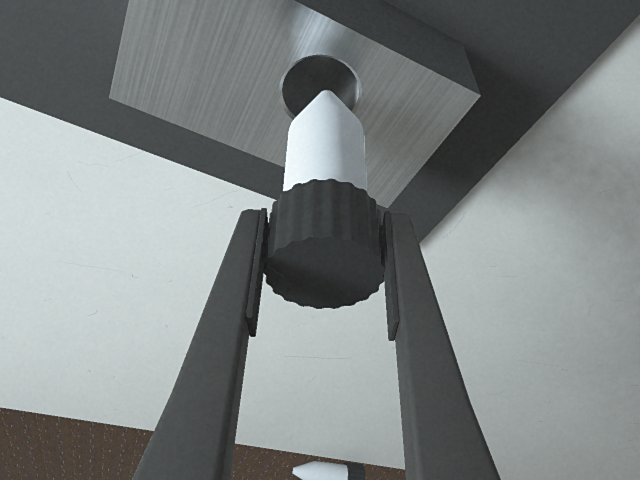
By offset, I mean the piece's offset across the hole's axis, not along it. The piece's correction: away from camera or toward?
Toward the camera.
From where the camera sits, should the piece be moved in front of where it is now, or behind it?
in front
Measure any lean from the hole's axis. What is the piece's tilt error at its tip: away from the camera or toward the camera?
The tip is off by 2° toward the camera.
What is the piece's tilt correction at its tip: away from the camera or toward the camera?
The tip needs 2° away from the camera.
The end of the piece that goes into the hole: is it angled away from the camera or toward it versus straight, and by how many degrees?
Toward the camera, 2°
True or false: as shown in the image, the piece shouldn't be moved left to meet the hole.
False
